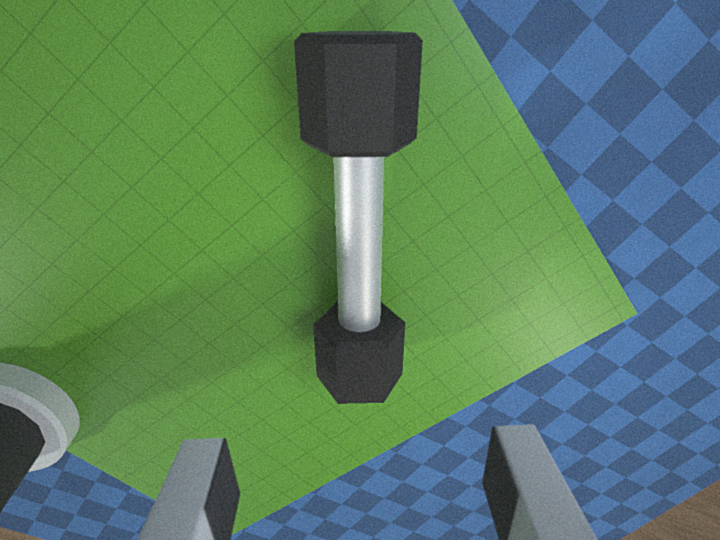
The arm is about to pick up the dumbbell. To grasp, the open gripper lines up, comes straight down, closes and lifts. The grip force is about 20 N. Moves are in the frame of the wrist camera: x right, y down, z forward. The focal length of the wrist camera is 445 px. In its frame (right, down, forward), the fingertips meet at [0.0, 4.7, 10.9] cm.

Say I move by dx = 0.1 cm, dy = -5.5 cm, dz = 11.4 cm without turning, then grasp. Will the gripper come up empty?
Yes.
